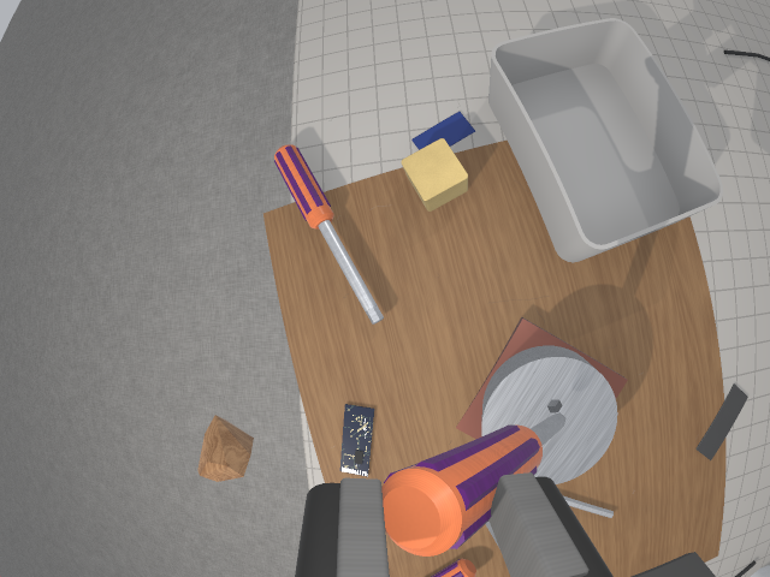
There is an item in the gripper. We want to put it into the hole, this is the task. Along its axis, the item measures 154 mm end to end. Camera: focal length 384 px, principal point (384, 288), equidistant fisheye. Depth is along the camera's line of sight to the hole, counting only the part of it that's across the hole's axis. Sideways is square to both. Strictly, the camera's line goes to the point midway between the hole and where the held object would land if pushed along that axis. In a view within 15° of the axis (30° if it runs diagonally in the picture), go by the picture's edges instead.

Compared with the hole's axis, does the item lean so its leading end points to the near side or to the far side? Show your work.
Leading end at (558, 420)
50 mm back along its center line: (538, 435)
If it were straight, that would be at (576, 461)
The difference has a component of 35.7 px to the near side
At about 1.95 px/mm, that's 35.7 / 1.95 = 18.3 mm
Its tail end leans asin(18.3 / 50) = 21° that way, so its leading end points to the far side
So: Far side
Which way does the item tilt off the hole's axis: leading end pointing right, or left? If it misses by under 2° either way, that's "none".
Right
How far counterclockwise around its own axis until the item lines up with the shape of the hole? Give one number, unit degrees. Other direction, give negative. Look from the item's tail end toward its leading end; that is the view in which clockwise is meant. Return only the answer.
-23
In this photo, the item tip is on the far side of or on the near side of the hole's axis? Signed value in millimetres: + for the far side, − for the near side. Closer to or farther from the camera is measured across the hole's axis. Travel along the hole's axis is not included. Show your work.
Leading end at (558, 420), hole at (554, 406)
Gap along the axis ≈ 18.8 mm
Pushed straight in, it lands at (553, 409)
Its miss has a component of 1.8 px to the far side
Scale that way ≈ 1.5 px/mm
Offset = 1.8 / 1.5 = 1.2 mm
So: 1.2
